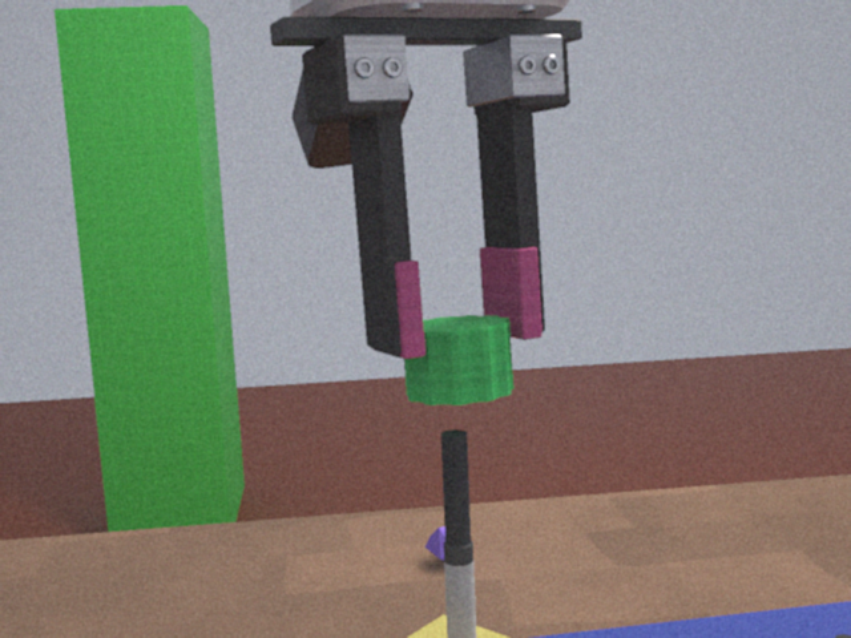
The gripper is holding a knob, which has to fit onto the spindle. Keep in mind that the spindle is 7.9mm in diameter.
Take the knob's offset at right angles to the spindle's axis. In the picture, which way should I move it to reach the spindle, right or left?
left
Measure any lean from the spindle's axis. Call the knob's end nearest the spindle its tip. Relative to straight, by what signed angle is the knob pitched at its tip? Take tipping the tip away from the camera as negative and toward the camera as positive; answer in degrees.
+2°
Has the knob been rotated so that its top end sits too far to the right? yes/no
no
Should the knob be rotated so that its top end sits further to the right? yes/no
yes
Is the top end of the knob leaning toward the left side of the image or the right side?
Left side
